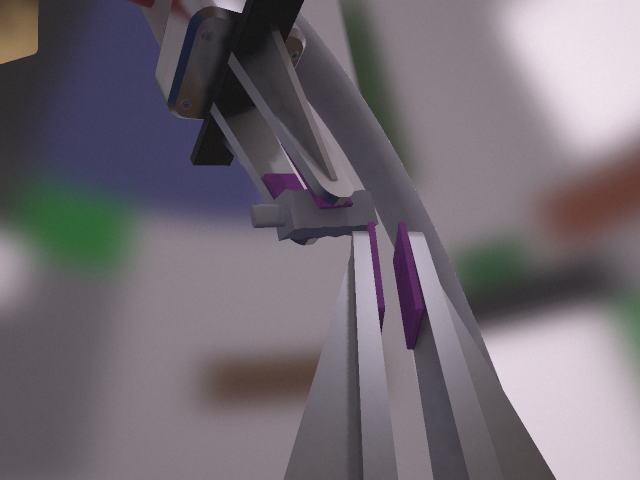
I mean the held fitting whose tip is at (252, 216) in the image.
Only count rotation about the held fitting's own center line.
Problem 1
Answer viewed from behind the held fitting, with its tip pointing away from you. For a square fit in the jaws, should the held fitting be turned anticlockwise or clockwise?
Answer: clockwise

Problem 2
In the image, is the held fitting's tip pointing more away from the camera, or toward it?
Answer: toward

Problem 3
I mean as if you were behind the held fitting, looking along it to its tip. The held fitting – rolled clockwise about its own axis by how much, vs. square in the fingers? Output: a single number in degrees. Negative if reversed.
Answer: -18

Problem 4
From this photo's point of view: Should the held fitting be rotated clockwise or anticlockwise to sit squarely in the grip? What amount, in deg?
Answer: anticlockwise, 18°

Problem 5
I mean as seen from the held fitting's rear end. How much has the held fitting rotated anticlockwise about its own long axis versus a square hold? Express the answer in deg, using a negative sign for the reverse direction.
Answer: +18
